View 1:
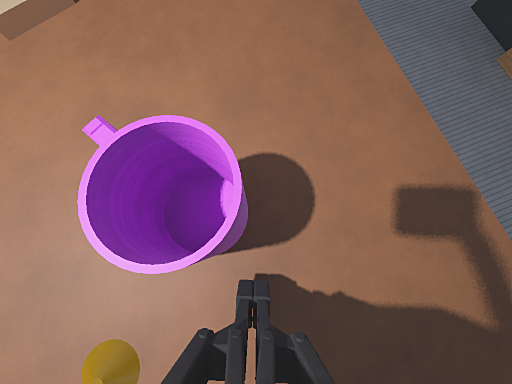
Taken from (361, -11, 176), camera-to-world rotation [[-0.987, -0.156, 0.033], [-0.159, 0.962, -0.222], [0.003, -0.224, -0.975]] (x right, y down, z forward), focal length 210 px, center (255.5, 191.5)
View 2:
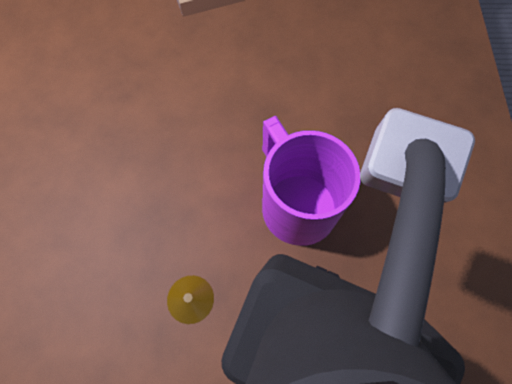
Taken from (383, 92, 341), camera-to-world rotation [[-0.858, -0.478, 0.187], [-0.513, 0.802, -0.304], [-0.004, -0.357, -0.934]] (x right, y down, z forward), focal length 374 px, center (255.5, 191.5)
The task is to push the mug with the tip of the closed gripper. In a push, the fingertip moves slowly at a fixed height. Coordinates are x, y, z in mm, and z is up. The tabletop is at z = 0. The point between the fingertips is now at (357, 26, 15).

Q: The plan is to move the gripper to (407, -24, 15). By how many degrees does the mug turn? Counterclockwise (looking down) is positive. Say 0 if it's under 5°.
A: 0

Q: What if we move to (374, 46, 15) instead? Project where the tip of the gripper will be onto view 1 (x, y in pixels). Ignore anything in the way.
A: (224, 320)

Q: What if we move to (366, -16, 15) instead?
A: (250, 232)

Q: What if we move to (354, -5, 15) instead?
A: (263, 248)
